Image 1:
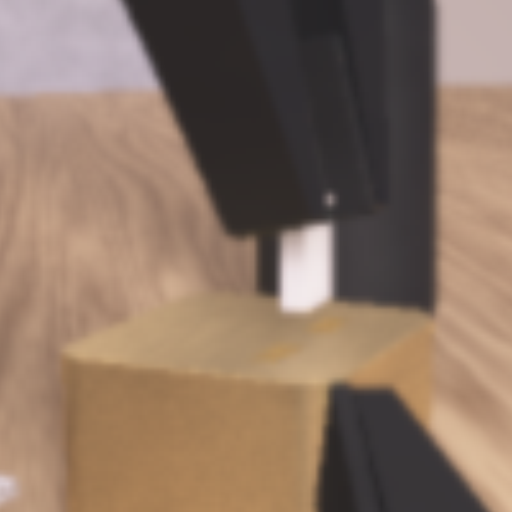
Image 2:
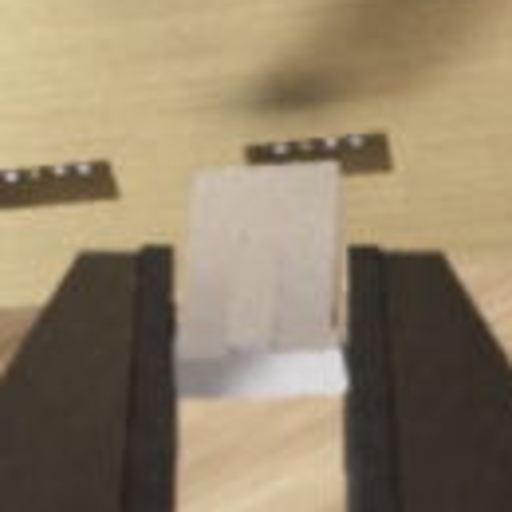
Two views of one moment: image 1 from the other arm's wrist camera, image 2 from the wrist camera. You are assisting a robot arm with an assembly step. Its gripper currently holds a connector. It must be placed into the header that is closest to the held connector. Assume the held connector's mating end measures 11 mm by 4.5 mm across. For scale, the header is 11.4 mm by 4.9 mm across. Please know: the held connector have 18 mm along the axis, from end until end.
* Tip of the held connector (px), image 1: (307, 304)
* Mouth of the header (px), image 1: (327, 325)
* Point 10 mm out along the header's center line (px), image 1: (328, 268)
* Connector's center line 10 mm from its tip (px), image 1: (305, 247)
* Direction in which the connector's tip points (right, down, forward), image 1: [0.06, 0.94, 0.33]
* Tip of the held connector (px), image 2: (270, 182)
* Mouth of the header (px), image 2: (318, 159)
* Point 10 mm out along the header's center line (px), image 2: (318, 258)
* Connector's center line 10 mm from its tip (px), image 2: (263, 284)
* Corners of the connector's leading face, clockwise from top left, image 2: (194, 167), (337, 158), (345, 197), (204, 206)
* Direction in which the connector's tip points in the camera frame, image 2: [0.05, -0.80, 0.60]
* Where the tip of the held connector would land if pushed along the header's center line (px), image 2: (270, 141)
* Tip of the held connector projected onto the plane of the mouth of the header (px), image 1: (307, 327)

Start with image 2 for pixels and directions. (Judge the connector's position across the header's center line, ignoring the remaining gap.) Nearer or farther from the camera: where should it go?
farther

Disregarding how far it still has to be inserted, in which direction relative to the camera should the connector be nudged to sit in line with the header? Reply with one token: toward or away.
away

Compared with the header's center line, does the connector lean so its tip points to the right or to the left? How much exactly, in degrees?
2° right

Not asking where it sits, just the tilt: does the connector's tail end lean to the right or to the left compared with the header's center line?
Left

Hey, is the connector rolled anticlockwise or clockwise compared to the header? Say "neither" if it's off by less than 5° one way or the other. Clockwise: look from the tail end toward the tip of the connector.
neither

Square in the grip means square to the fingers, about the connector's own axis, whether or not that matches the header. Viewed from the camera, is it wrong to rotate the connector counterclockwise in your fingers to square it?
Yes

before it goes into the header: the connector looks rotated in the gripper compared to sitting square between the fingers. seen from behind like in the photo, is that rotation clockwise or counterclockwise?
counterclockwise

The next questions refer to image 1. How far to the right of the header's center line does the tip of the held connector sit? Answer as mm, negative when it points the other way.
-4
